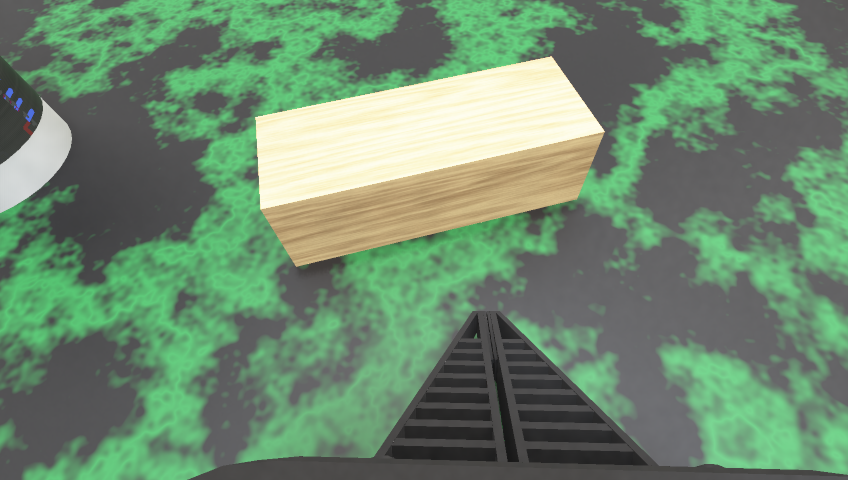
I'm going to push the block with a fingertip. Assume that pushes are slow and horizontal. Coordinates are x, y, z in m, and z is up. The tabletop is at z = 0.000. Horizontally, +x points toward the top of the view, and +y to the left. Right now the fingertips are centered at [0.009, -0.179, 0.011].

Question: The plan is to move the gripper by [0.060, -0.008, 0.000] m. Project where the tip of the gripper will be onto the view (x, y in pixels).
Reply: [495, 153]

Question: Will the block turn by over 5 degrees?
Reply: Yes.
